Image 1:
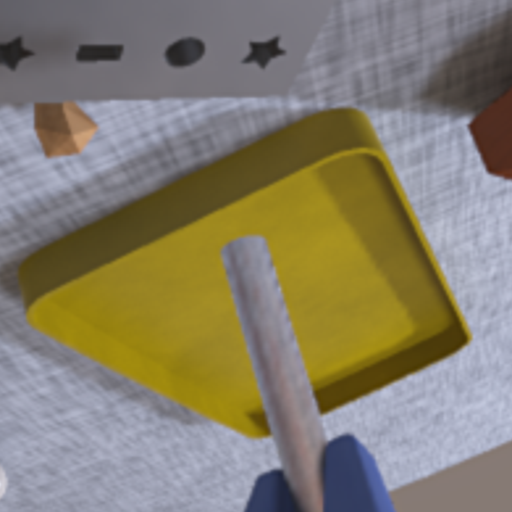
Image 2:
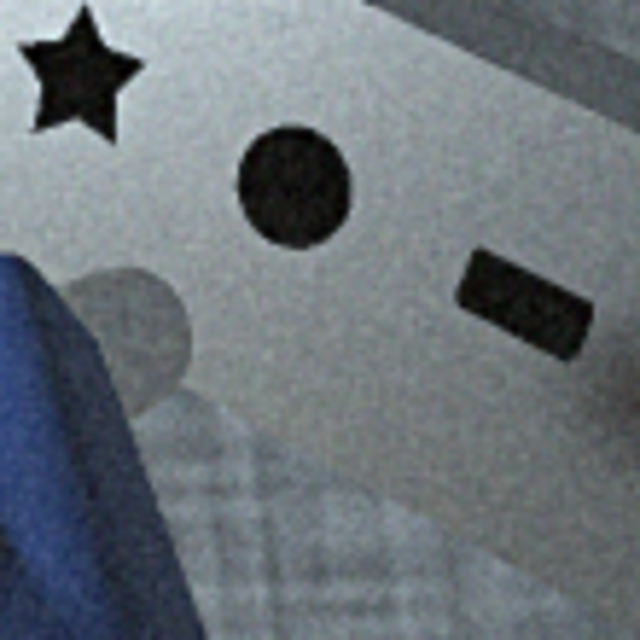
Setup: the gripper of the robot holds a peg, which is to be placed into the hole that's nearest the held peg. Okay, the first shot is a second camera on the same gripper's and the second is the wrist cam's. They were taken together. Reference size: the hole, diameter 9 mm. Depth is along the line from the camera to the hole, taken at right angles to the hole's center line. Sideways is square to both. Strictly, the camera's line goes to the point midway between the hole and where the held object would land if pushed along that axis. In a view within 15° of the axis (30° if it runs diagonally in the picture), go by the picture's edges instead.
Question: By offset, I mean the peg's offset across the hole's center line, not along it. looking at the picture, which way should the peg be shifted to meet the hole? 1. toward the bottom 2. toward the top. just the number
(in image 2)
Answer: 2

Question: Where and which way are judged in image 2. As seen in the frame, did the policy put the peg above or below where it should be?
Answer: Below

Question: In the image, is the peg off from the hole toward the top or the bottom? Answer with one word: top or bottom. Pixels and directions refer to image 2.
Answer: bottom
